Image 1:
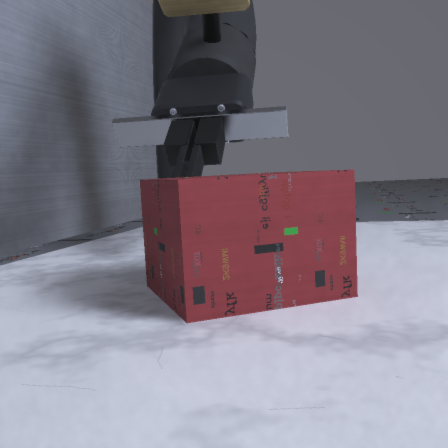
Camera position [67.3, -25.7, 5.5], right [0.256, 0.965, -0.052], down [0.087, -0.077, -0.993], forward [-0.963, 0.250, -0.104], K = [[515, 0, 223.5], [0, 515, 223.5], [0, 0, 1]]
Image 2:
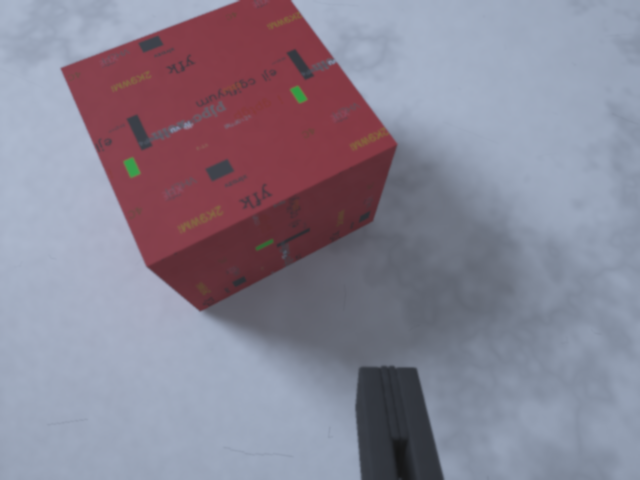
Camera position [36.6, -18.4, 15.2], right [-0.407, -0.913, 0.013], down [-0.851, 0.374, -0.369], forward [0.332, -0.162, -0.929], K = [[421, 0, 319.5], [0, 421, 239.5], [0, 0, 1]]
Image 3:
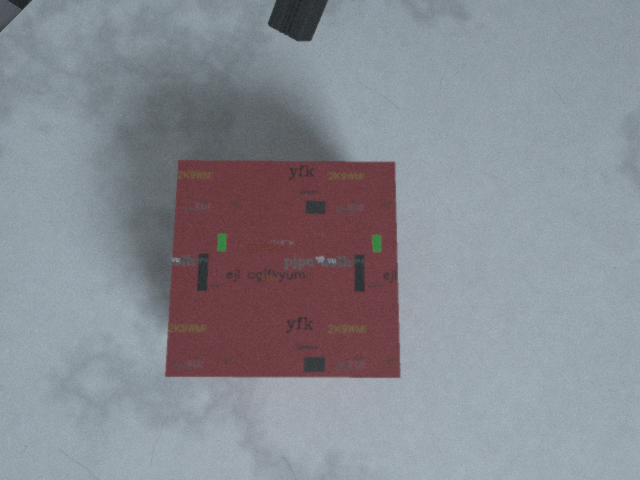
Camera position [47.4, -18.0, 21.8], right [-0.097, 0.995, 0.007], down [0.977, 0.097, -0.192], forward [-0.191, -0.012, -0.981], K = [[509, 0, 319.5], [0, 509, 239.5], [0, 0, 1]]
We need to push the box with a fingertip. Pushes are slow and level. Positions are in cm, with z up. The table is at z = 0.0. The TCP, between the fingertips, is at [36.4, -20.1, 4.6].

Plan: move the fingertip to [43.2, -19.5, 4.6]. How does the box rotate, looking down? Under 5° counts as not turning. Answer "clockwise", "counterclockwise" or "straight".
straight

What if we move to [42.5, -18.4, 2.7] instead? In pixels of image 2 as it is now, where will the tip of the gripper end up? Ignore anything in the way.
[239, 226]

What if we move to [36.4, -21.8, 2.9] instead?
[429, 363]
